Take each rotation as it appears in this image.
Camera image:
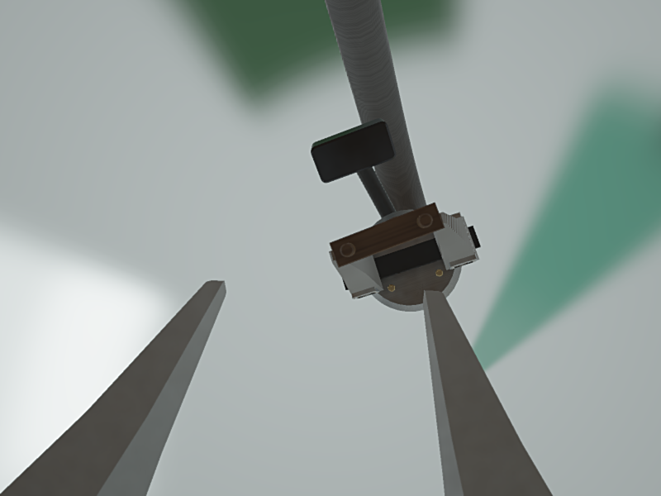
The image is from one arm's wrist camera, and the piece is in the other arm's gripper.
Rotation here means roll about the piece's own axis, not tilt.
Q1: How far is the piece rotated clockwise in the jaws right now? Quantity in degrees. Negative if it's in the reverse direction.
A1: -2
